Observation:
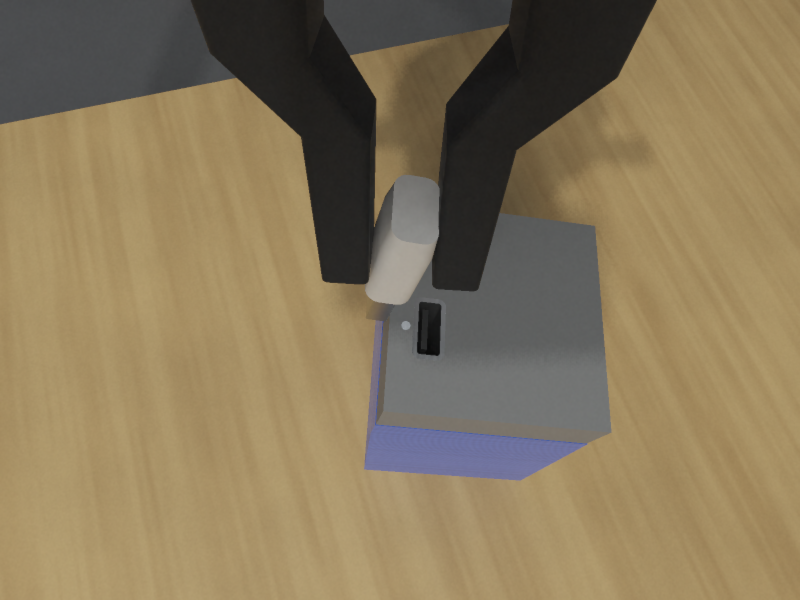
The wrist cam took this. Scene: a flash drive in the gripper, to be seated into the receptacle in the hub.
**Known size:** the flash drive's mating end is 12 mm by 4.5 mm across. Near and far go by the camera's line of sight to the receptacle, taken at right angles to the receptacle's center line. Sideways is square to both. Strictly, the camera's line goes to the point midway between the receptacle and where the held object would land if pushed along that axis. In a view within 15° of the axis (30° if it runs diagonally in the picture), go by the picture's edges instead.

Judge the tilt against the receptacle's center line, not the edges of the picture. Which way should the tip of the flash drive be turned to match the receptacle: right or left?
Right

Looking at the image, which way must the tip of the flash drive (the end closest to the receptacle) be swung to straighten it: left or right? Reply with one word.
right

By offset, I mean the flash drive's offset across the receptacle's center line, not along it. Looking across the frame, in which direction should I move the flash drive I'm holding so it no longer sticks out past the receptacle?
To the right.

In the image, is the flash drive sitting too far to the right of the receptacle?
No

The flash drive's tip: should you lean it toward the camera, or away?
away
